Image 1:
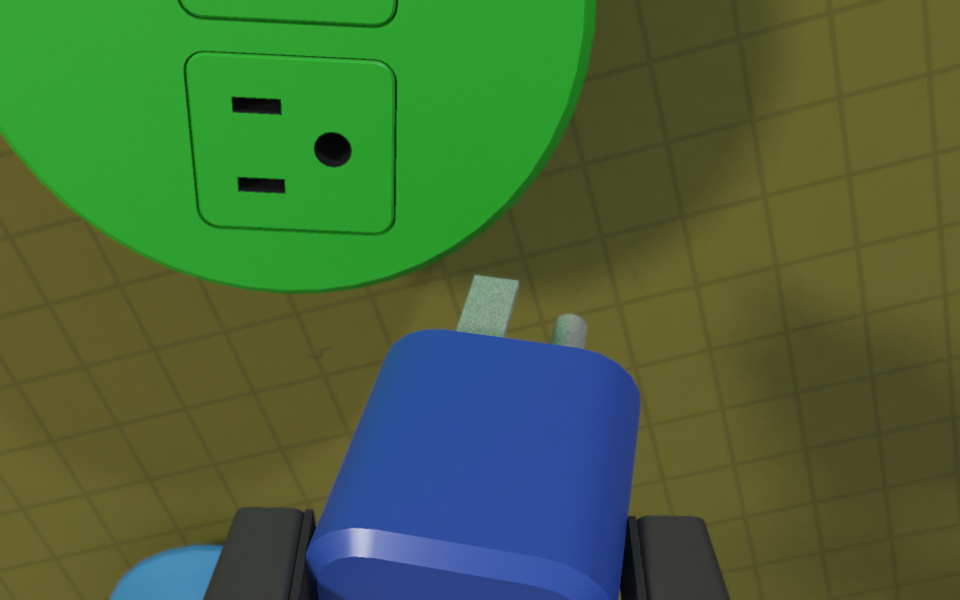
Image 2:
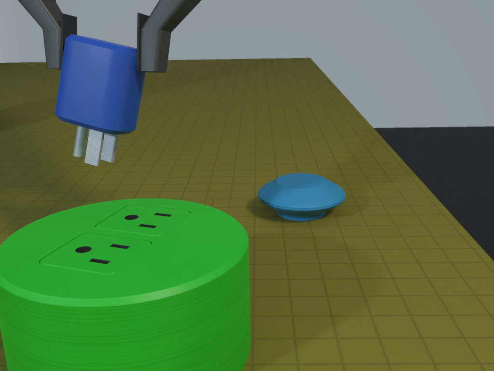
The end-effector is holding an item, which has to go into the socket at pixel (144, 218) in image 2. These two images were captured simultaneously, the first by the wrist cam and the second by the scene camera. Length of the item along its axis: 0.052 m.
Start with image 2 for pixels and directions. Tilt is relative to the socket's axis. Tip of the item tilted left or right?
Left
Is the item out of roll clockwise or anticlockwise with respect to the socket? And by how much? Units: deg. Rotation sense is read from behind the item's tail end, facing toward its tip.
anticlockwise, 1.7°
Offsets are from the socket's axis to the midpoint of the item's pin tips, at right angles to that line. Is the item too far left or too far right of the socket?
left
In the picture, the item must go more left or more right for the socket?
More right
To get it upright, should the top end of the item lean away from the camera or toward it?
toward
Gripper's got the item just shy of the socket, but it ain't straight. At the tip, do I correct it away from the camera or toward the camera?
Away
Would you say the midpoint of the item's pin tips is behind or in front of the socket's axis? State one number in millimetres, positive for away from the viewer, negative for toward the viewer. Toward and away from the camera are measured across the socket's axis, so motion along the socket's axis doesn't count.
35
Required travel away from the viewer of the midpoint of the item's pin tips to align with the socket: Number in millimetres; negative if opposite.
-35
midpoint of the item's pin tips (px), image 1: [531, 319]
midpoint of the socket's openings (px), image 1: [293, 147]
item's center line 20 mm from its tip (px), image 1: [506, 416]
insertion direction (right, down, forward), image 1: [0.00, -0.51, 0.86]
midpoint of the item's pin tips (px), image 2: [89, 160]
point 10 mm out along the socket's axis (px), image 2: [142, 195]
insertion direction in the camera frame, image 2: [0.02, 0.95, 0.31]
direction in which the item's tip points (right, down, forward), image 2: [-0.22, 0.95, 0.22]
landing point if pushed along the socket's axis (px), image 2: [93, 196]
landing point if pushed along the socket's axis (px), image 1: [526, 264]
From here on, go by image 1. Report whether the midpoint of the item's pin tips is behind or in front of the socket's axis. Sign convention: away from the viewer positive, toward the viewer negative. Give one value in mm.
14
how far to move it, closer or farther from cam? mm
closer, 14 mm
